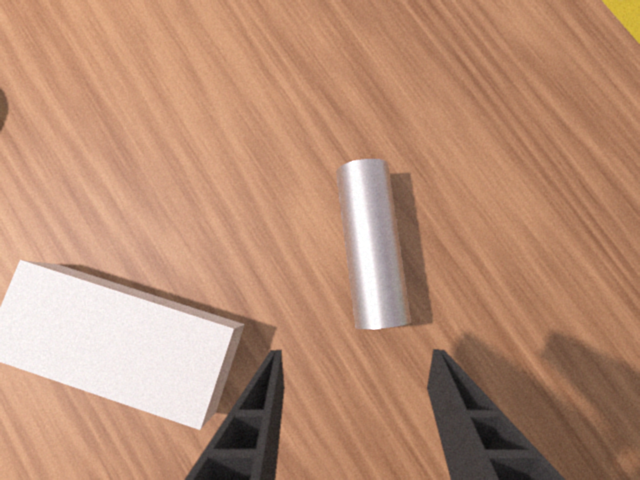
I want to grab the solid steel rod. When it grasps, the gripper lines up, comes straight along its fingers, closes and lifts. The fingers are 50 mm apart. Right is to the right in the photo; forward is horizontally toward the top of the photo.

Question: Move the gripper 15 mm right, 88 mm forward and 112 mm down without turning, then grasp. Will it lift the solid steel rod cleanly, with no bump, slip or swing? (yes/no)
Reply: no

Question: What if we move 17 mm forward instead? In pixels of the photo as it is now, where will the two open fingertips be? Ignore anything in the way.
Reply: [284, 317] and [427, 317]

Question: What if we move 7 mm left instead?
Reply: [262, 369] and [408, 369]
